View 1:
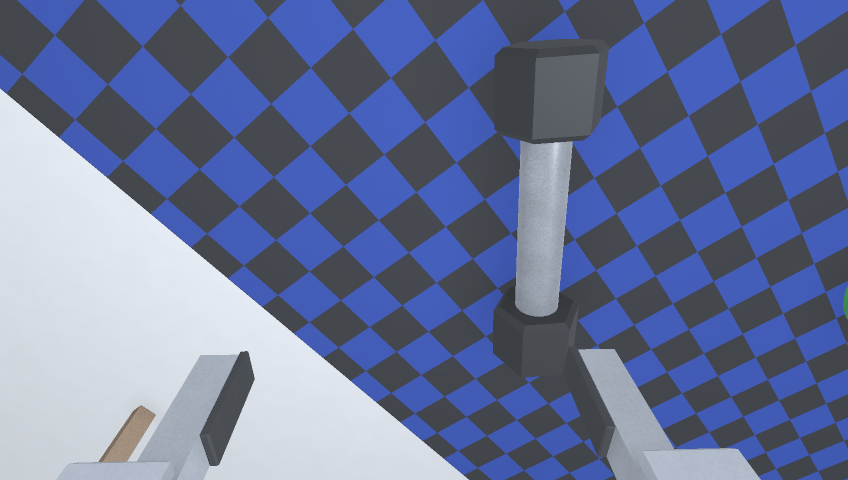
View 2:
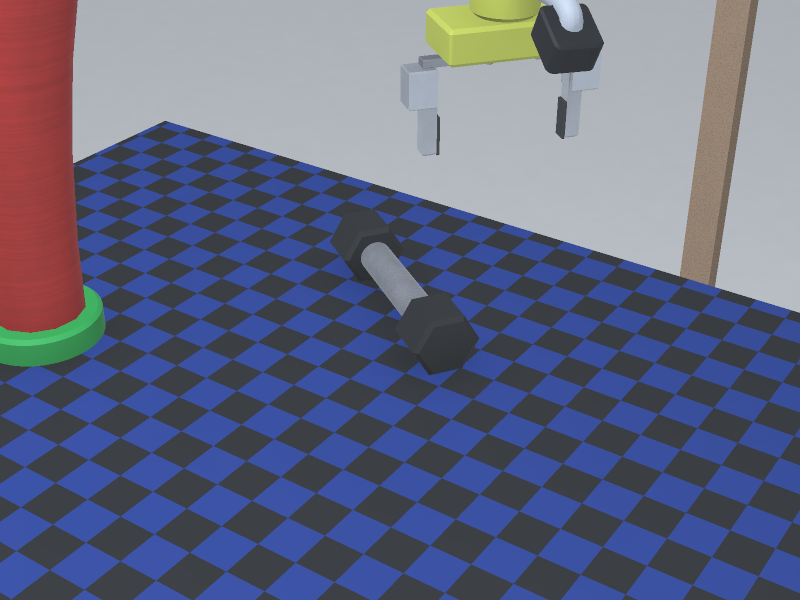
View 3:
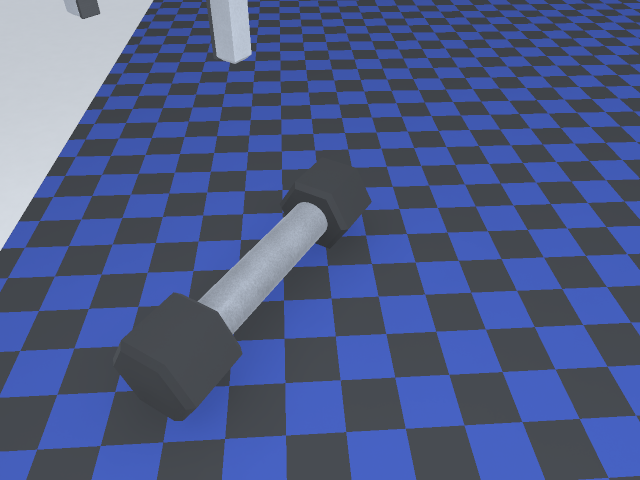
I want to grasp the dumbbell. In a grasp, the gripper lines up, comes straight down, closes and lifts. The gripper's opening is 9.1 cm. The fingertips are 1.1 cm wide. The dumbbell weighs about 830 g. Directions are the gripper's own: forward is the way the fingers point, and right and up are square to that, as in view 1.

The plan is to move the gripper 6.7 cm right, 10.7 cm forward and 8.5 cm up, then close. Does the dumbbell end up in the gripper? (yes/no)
no

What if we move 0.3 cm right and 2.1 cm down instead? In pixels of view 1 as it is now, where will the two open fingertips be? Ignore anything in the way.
(272, 414) and (562, 408)

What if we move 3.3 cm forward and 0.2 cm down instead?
(282, 300) and (535, 297)

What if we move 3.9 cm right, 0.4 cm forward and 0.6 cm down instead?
(390, 368) and (682, 363)
